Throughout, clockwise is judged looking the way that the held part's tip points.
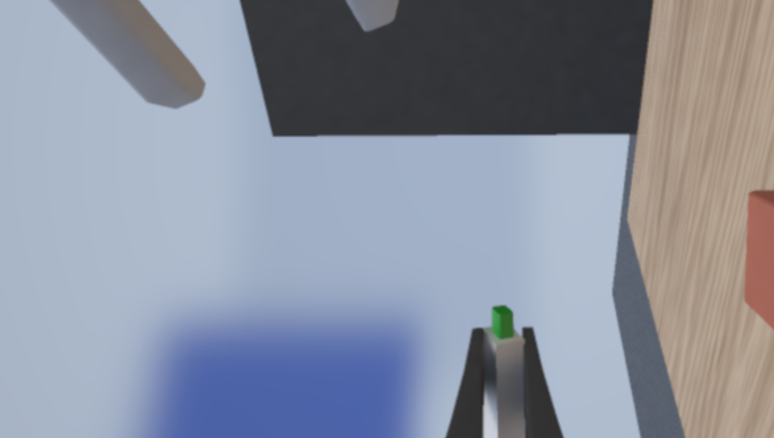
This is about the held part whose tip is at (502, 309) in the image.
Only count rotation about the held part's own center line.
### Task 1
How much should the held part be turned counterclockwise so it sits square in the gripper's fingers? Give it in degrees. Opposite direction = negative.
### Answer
+21
